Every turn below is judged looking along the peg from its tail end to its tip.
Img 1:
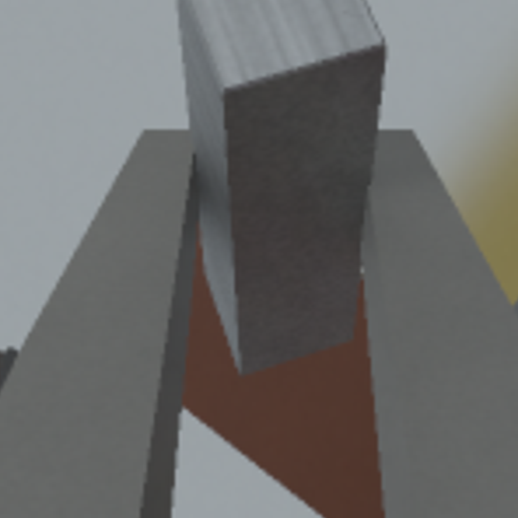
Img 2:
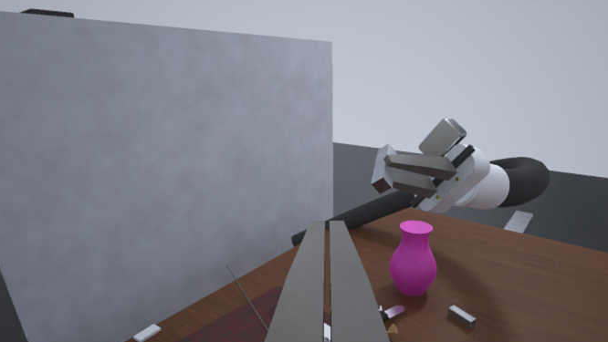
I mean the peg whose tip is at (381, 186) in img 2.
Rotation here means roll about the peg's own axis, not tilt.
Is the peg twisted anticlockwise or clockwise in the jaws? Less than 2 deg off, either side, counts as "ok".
Anticlockwise
